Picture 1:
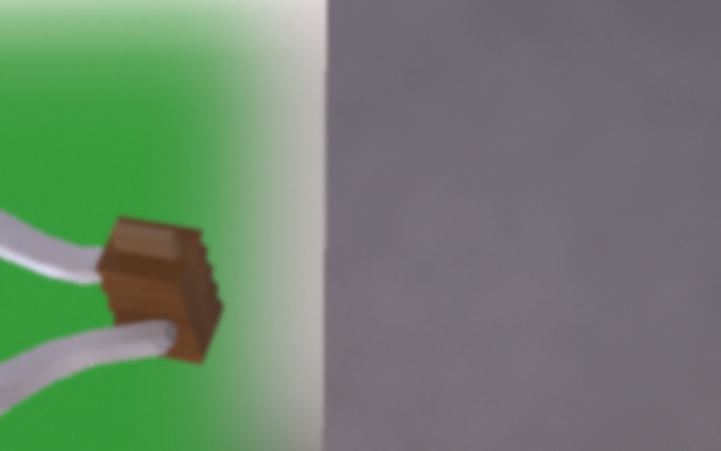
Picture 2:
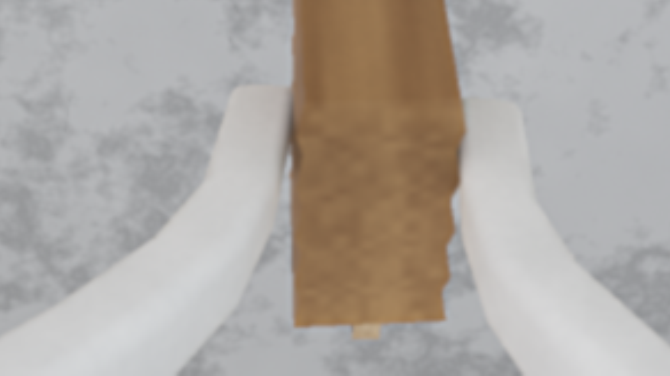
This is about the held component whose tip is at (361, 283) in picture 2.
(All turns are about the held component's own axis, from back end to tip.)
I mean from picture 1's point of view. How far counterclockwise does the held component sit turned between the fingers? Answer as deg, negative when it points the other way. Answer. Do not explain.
-7

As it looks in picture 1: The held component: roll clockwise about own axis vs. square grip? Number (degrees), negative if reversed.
7

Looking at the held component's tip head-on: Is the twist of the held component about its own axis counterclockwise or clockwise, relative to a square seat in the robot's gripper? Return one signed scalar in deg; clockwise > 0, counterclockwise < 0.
7
